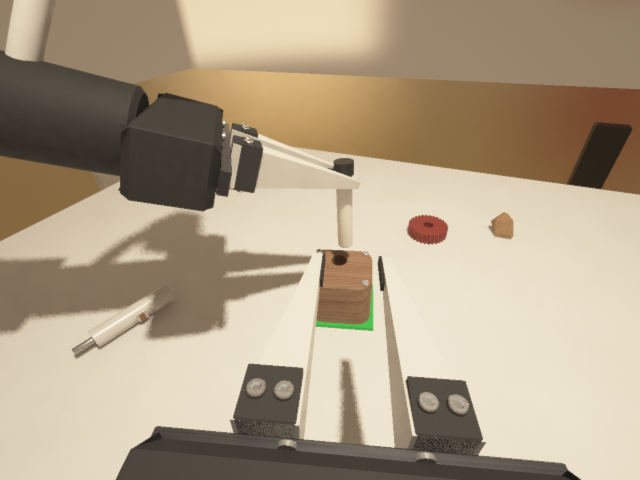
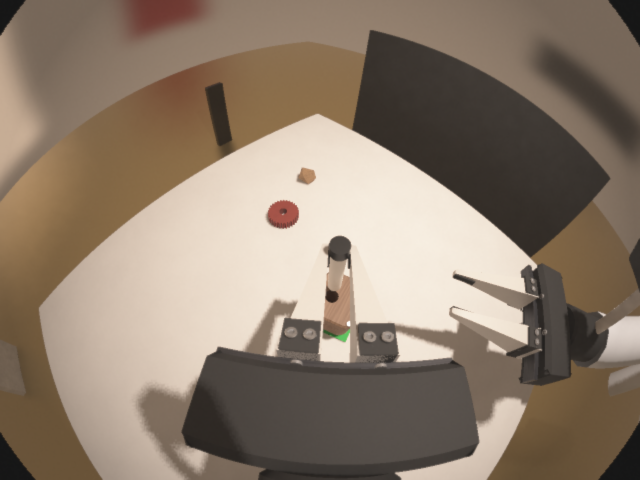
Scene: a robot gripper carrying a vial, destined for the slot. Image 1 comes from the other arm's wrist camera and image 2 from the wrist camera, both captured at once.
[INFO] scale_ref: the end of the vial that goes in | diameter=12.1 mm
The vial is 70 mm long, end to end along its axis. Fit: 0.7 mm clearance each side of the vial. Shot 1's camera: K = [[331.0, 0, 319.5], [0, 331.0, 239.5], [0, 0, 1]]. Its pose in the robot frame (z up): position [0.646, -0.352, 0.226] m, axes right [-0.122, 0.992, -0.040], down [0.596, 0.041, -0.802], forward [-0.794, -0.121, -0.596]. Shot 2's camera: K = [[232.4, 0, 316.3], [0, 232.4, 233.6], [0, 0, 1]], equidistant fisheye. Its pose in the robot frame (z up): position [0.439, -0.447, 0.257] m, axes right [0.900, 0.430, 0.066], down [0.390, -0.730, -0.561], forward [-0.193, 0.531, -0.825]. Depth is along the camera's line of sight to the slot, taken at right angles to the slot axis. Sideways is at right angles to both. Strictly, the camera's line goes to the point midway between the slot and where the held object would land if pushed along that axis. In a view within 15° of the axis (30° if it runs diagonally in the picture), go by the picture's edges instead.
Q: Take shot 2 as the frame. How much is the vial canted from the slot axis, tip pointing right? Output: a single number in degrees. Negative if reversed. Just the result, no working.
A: 4

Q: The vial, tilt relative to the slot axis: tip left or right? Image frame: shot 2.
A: Right

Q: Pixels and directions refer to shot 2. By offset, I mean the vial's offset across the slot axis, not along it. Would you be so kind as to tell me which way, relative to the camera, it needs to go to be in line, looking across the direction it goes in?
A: Toward the camera

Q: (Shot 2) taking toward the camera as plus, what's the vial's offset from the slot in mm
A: -5.1 mm

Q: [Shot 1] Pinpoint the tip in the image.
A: [345, 244]

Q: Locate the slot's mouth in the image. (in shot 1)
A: [339, 260]

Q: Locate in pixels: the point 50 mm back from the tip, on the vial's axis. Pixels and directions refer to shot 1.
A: [344, 187]

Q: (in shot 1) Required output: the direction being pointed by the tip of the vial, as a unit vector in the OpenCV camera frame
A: [0.06, 0.84, 0.53]

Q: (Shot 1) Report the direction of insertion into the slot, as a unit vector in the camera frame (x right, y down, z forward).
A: [0.04, 0.80, 0.60]

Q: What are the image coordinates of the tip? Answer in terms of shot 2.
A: [334, 285]

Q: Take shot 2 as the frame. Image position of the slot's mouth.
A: [331, 296]

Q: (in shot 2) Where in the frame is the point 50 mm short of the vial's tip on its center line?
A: [338, 259]

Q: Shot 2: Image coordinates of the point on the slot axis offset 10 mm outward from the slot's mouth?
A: [333, 292]

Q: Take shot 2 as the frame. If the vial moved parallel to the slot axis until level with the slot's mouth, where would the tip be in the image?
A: [332, 291]

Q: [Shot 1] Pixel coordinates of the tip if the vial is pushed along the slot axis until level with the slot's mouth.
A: [345, 259]

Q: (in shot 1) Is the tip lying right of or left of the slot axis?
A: Right

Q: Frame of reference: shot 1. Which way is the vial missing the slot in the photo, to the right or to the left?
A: It's missing it to the right.
